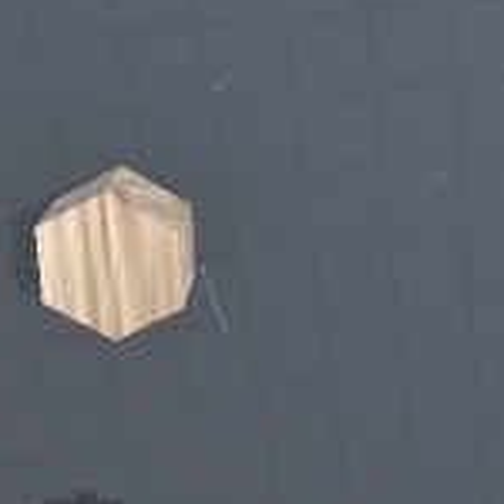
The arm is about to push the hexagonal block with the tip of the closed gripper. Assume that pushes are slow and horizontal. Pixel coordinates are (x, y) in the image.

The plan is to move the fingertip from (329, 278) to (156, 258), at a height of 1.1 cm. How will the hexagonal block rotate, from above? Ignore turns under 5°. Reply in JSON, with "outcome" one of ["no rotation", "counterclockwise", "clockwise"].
{"outcome": "no rotation"}

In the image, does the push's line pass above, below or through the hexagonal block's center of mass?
Through it
